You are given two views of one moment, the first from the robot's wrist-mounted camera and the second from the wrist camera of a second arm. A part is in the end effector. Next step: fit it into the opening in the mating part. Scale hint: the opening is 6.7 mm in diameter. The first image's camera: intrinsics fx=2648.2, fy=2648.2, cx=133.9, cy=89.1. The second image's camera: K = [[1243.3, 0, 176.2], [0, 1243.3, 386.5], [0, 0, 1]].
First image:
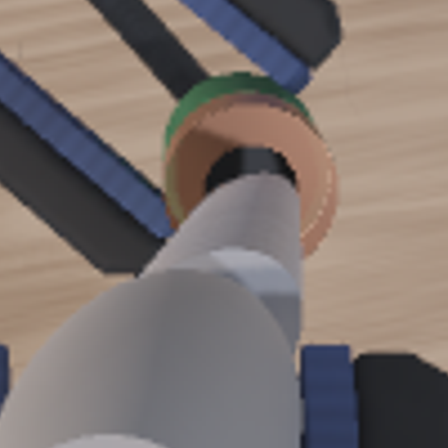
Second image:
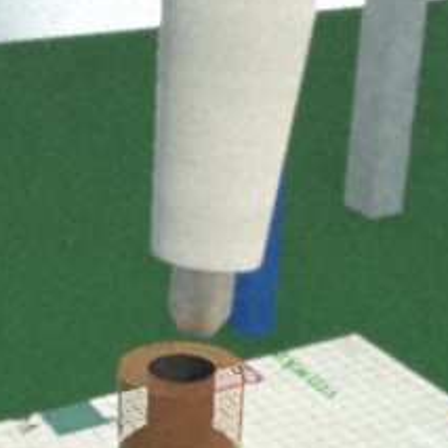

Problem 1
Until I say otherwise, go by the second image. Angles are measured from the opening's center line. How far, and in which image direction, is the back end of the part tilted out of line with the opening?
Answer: 4° to the right

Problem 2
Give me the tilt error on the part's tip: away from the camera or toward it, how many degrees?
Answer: Away from the camera, 4°

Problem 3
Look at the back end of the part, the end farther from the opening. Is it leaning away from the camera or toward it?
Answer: Toward it

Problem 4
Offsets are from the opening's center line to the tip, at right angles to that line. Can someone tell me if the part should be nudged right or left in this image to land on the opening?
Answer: It should be nudged left.

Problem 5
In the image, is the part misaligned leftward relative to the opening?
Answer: No
